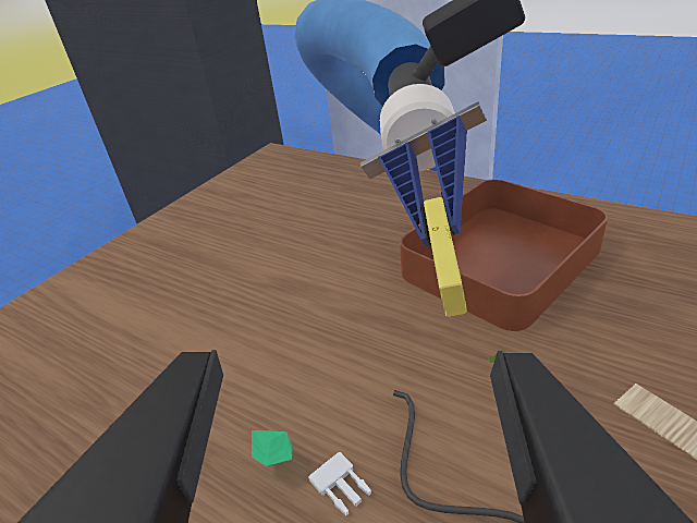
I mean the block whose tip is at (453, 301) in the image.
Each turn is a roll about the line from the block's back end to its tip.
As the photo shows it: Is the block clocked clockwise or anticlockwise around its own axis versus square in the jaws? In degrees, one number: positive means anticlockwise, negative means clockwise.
-16
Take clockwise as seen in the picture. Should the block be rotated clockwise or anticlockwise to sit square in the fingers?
Anticlockwise
